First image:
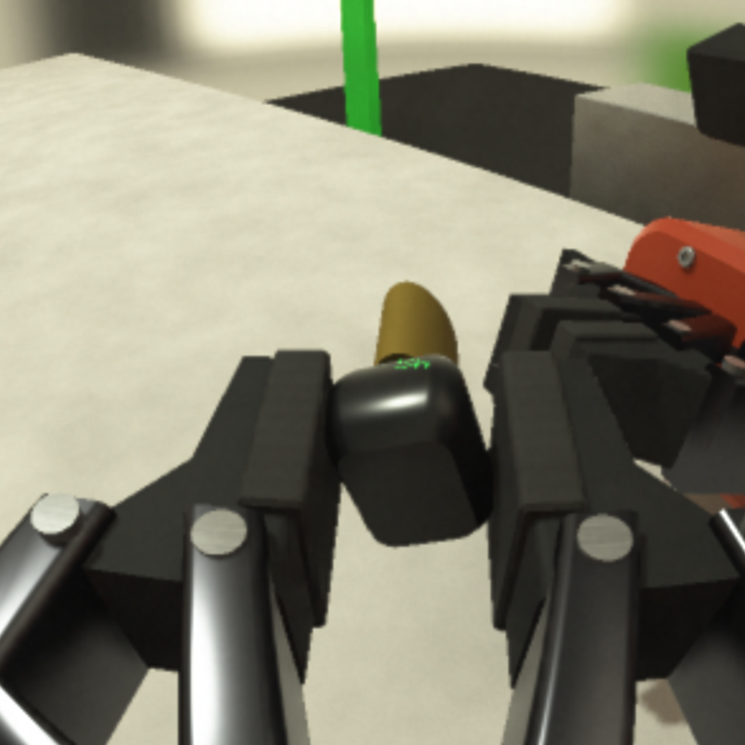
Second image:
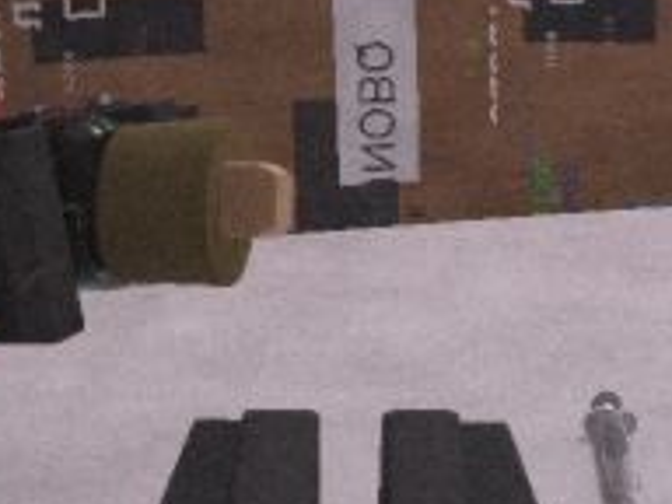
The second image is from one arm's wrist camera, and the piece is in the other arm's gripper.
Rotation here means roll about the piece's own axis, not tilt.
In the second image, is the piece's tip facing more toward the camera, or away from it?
Toward
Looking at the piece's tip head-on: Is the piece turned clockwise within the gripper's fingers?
Yes
